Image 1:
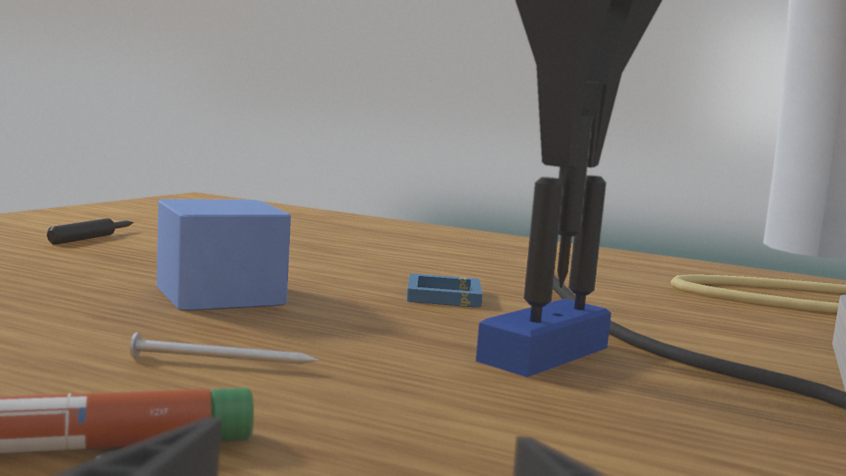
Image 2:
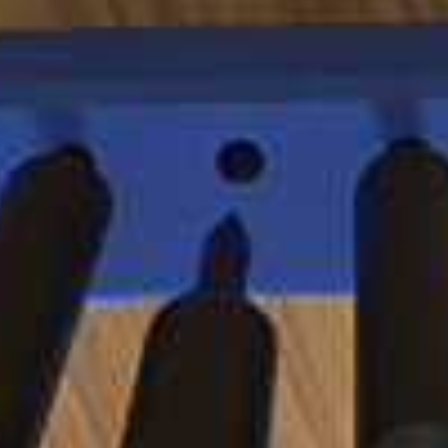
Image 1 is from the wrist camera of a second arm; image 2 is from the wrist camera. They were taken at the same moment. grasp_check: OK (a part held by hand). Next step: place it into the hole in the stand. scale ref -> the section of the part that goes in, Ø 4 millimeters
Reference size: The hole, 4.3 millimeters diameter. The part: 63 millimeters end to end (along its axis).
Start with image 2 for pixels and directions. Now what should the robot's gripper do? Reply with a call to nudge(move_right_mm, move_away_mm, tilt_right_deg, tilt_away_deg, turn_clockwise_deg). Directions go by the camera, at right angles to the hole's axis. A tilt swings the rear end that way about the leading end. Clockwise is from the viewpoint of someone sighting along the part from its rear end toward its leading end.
nudge(-0.1, 0.1, 0, 0, 0)
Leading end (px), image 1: [560, 287]
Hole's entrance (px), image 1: [558, 314]
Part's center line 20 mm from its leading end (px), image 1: [566, 232]
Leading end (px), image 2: [233, 213]
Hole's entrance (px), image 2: [240, 162]
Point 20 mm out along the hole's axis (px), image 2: [222, 273]
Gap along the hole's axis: 1.00 cm
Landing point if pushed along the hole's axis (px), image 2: [241, 161]
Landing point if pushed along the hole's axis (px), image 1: [558, 314]
